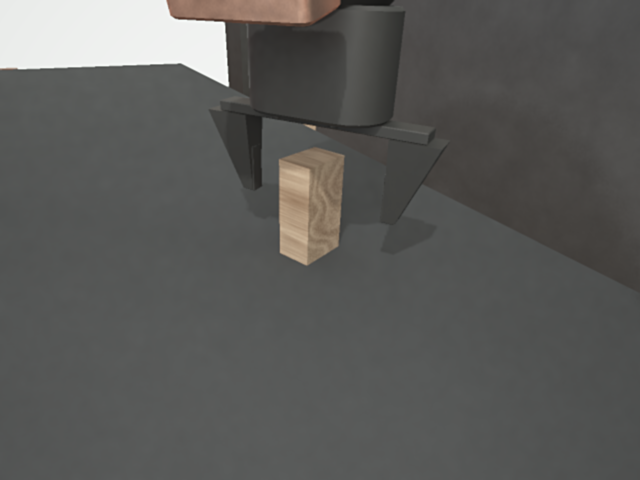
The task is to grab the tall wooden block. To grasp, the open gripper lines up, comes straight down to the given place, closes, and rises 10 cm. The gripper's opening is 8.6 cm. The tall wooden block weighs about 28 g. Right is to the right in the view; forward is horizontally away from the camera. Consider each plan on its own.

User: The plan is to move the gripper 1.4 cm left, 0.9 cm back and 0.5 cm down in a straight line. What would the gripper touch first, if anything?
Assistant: Nothing

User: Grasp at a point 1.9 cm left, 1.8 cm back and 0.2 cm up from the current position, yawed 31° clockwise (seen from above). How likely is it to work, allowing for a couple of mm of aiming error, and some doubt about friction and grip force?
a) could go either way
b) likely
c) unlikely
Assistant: c

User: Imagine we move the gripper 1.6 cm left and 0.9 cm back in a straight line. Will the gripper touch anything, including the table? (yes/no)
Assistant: no

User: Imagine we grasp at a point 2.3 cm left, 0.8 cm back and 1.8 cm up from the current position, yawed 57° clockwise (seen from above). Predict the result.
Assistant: A finger catches its edge, and pushes it aside.

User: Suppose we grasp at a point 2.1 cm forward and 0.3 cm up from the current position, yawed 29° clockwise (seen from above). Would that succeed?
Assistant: No

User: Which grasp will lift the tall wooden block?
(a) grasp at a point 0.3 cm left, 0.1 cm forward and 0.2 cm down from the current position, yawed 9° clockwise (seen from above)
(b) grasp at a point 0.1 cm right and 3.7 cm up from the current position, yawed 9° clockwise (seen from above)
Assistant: (a)

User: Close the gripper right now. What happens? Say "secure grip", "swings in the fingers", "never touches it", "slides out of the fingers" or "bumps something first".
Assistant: secure grip

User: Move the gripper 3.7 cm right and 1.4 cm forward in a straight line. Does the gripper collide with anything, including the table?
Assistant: No

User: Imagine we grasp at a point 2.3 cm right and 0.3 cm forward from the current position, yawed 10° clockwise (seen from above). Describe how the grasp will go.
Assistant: It slips out as the fingers close.

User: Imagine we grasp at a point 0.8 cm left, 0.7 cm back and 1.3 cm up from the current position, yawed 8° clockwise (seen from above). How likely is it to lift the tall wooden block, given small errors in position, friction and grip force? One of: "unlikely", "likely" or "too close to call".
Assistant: likely
